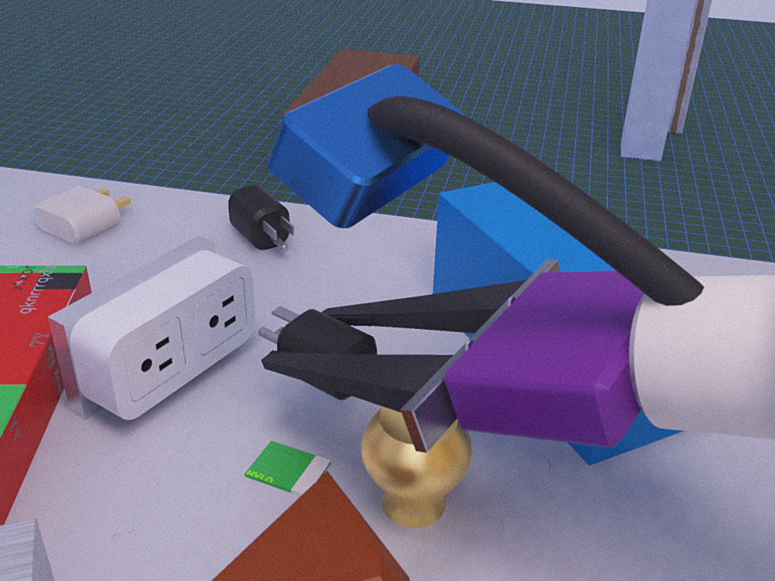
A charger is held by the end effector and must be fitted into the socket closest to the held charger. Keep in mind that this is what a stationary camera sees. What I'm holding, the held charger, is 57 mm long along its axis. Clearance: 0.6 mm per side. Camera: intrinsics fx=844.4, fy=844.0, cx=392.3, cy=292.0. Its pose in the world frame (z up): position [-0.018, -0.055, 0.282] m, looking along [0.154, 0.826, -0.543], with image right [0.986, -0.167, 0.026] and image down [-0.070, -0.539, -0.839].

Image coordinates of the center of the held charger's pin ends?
(269, 325)

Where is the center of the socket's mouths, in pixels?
(222, 316)

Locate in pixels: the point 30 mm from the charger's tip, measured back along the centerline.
(315, 347)

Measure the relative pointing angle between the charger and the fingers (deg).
22°

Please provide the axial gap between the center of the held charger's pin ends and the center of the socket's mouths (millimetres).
32 mm

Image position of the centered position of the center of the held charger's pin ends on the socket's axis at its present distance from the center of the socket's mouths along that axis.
(269, 337)

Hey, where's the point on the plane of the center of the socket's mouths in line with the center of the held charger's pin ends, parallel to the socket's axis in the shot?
(221, 303)

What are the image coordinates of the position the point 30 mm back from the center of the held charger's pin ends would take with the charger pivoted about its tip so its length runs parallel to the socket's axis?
(317, 346)

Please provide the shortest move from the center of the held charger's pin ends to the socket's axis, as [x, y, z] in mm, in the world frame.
[-0.1, -0.1, -7.7]

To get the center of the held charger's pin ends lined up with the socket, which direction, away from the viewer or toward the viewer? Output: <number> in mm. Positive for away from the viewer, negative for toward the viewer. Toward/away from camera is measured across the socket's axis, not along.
5

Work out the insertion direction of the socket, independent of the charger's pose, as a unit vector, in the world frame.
[-0.72, 0.69, 0.00]

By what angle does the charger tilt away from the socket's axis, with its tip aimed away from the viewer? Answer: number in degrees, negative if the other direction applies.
2

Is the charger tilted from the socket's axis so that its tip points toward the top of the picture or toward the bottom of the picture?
up

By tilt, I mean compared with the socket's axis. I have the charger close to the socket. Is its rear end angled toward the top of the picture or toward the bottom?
Bottom
